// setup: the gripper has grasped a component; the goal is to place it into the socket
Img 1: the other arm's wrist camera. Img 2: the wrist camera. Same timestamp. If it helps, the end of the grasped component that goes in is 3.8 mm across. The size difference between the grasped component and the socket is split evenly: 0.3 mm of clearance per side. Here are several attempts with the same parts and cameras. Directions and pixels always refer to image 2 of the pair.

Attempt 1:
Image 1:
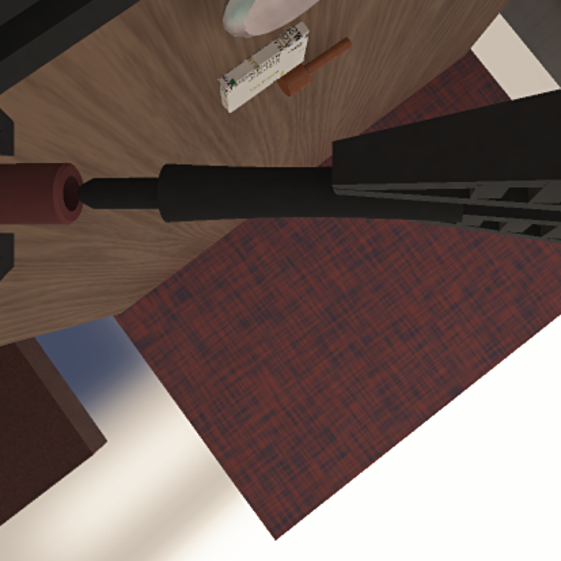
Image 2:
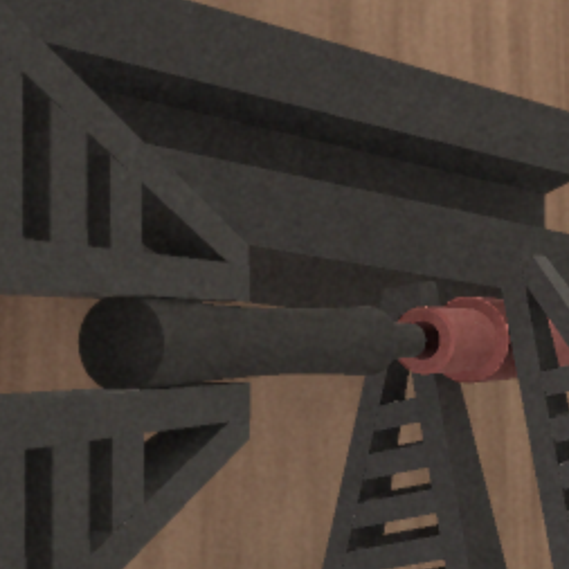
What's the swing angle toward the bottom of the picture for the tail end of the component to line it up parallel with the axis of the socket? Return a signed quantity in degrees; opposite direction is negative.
0

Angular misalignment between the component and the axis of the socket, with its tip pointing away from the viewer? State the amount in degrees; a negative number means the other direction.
0

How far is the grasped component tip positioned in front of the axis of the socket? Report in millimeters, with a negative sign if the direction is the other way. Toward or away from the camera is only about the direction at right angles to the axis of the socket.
0.0
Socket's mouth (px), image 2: [422, 340]
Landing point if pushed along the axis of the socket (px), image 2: [422, 340]

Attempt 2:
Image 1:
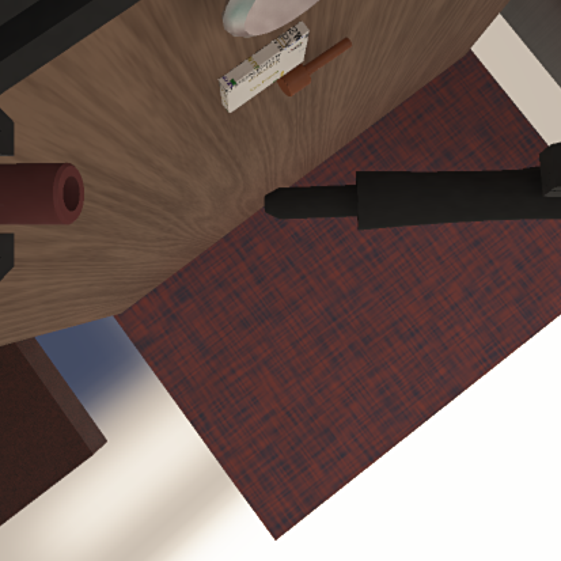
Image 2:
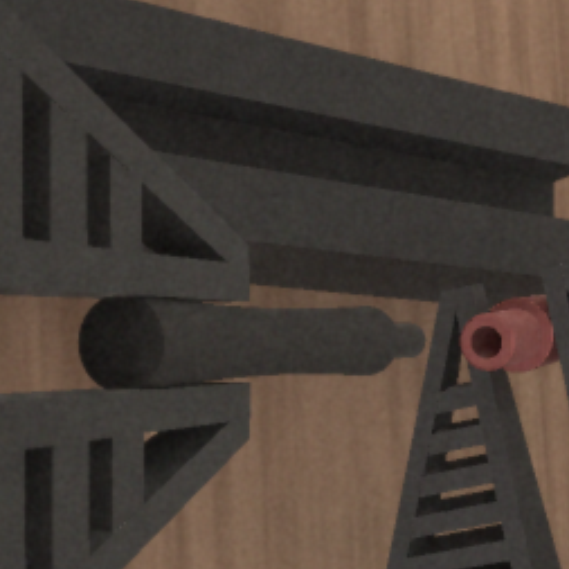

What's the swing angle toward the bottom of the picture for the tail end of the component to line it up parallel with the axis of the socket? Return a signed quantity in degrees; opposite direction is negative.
5

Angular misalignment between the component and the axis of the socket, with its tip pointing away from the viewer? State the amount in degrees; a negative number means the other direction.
-2

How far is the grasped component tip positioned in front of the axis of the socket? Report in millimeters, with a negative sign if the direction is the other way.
1.3
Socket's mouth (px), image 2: [486, 342]
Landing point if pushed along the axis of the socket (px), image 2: [493, 326]

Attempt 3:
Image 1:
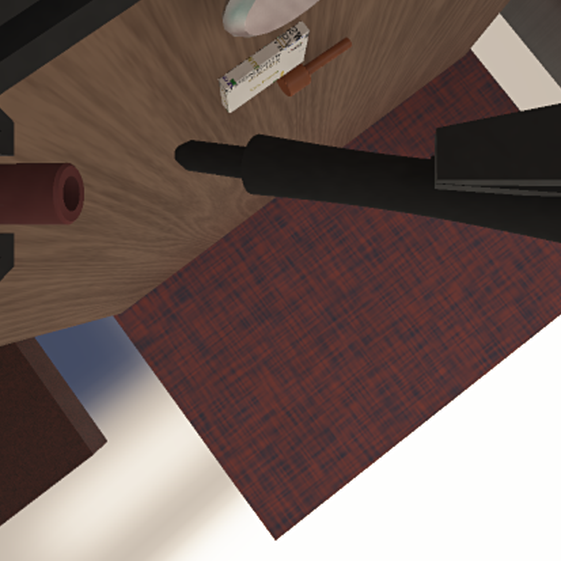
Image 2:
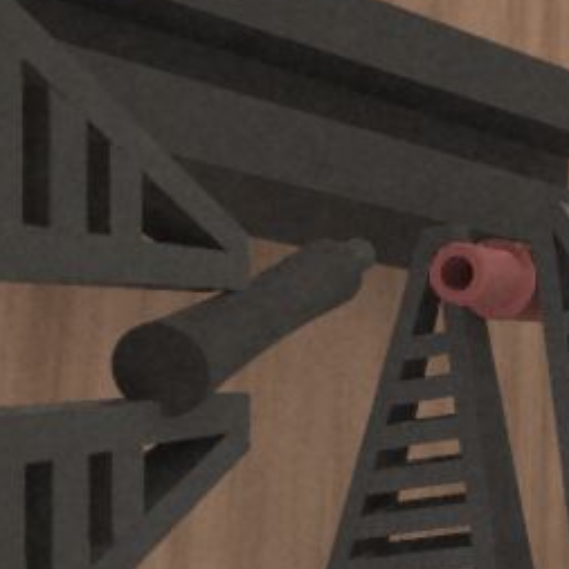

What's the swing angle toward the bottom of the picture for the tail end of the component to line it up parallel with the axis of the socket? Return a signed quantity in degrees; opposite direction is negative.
-14

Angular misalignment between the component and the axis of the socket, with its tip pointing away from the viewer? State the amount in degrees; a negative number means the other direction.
13

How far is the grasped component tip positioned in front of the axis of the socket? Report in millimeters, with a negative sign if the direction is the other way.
-5.3
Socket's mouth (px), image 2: [456, 273]
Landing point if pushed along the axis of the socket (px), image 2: [417, 260]

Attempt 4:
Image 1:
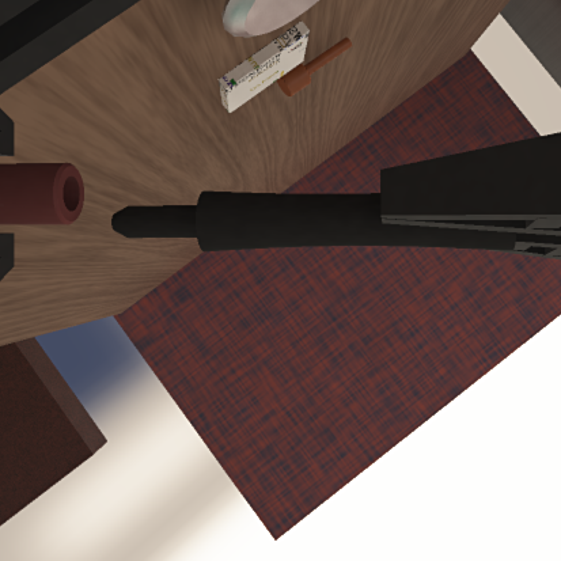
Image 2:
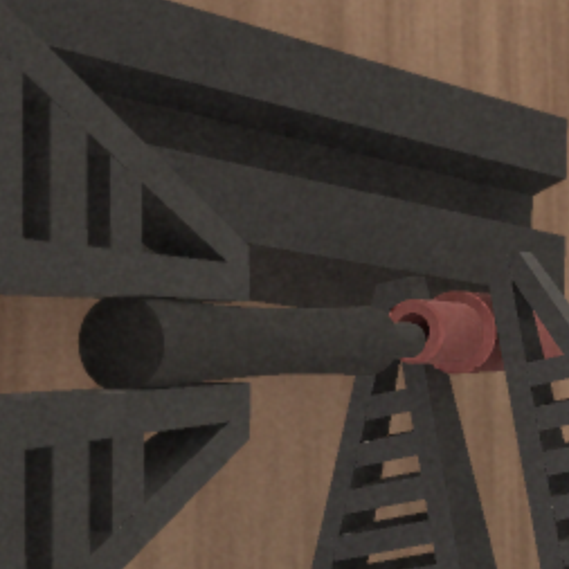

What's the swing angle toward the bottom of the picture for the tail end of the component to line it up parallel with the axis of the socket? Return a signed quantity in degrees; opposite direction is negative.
0

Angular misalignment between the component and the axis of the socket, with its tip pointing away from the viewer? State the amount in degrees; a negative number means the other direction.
-1

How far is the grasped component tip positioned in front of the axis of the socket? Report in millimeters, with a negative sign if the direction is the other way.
3.7
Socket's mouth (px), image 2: [412, 331]
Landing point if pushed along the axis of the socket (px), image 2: [442, 340]

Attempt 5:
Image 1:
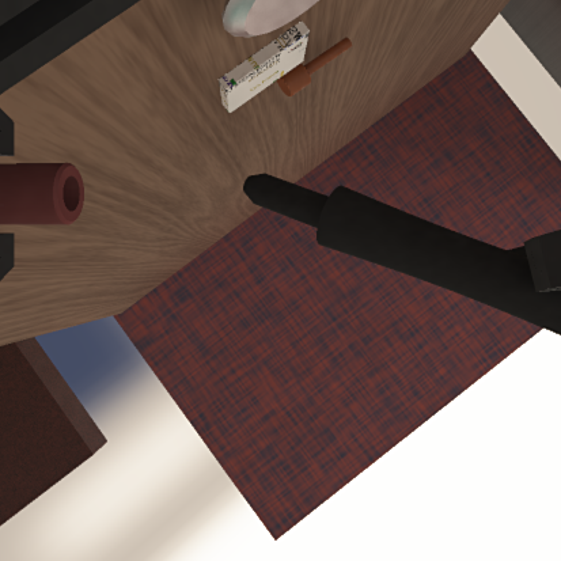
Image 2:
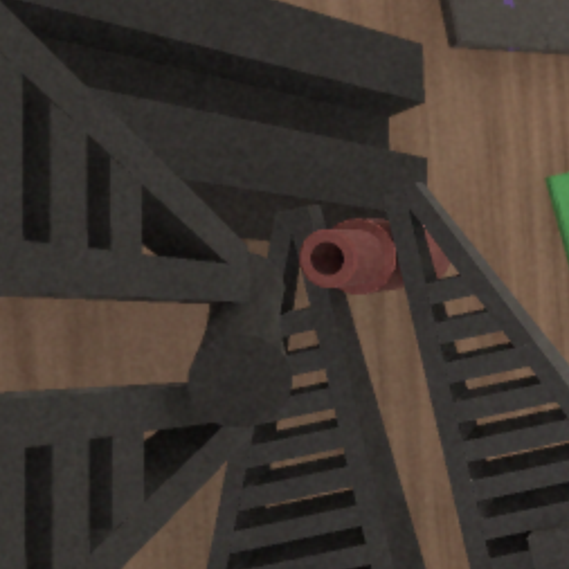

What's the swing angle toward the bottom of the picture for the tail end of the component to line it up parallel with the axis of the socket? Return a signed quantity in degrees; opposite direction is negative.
-10

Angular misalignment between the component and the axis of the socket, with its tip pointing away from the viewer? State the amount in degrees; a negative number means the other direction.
21

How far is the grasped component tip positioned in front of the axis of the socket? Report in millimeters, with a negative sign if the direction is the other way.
-0.9
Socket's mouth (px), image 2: [327, 258]
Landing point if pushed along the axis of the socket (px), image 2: [320, 262]

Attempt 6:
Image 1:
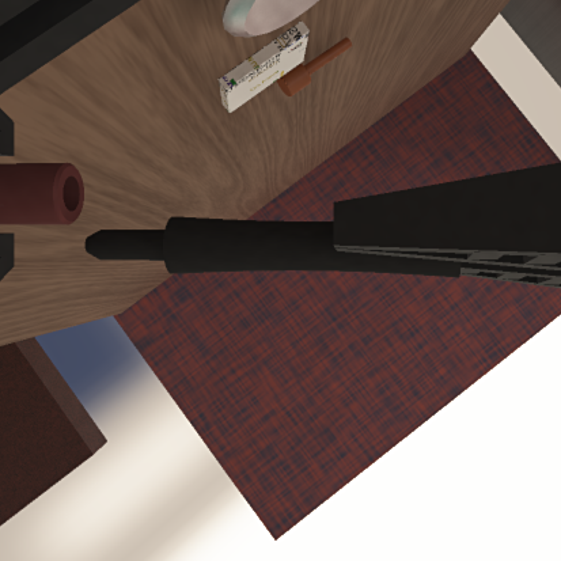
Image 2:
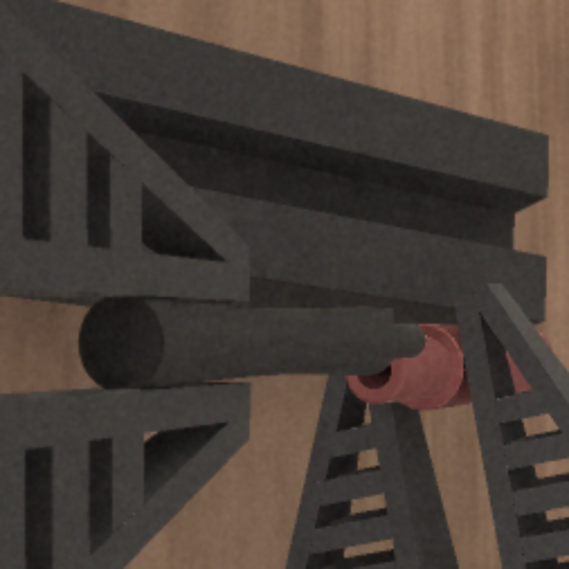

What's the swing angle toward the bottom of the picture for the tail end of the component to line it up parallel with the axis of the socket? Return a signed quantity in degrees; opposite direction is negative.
0

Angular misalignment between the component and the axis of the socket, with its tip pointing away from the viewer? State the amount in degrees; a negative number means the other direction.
0

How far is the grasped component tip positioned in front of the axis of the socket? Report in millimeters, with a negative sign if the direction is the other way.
5.9
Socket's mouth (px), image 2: [373, 370]
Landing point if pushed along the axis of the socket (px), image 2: [421, 340]
